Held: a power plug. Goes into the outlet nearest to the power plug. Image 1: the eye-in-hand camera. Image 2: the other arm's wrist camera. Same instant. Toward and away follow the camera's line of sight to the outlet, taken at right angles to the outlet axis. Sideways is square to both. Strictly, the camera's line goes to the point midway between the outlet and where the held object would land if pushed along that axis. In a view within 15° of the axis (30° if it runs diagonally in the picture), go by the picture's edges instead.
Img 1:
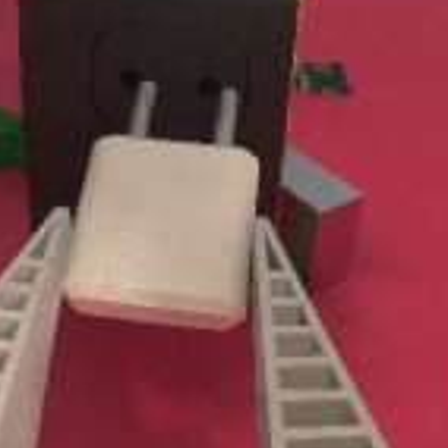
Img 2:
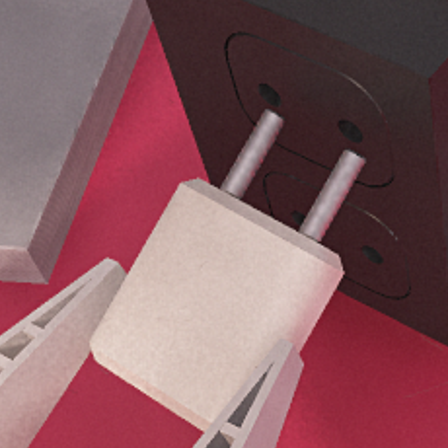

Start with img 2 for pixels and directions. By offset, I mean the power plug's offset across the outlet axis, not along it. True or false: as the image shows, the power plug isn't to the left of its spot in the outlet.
True

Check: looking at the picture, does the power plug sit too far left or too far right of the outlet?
Too far right

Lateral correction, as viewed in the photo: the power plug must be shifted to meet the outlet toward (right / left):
Left

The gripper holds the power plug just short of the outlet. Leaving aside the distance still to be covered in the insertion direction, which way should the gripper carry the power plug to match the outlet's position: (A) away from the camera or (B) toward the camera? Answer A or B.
A

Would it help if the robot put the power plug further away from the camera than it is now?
Yes

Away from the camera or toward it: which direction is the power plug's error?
Toward the camera.

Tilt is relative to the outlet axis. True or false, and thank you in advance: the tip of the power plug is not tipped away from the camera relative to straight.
True

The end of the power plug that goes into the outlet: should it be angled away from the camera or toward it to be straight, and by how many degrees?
Away from the camera, 23°

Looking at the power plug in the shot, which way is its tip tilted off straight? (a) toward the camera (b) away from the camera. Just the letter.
a

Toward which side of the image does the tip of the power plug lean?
Left

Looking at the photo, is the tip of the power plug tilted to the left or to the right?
To the left.
